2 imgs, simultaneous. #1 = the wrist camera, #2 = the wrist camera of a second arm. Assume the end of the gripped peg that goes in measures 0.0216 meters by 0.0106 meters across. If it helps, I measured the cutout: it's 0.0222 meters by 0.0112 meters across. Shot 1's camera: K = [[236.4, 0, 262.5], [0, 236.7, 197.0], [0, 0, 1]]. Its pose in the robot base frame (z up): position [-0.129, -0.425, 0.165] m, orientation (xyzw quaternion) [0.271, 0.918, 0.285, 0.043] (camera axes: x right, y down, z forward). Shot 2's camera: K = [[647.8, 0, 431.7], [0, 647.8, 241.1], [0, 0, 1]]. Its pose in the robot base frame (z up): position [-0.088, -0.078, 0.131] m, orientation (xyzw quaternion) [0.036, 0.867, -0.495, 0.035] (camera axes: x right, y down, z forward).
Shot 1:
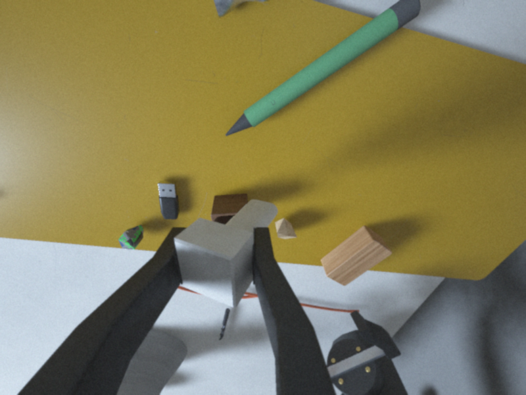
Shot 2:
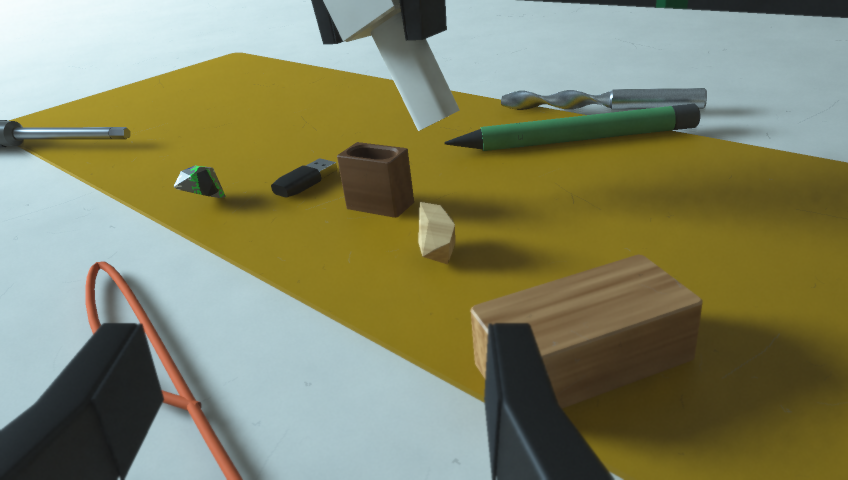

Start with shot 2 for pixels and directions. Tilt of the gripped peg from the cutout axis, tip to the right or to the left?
Right

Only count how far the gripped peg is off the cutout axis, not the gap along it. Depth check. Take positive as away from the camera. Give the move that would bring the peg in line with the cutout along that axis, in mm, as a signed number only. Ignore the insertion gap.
-1.7

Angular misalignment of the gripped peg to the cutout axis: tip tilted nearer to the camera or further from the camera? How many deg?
Nearer, 21°
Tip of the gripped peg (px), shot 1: (262, 208)
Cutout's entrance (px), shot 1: (230, 222)
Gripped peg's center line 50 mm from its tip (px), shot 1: (223, 253)
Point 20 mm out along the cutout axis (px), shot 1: (229, 240)
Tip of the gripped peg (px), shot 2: (438, 120)
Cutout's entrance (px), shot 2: (372, 151)
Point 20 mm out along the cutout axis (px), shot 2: (365, 106)
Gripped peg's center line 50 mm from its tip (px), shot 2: (385, 10)
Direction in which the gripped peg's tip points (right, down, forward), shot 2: [0.44, 0.88, 0.16]
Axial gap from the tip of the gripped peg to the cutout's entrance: 9.5 mm
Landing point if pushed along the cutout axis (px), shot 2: (440, 141)
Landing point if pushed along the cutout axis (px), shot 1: (261, 200)
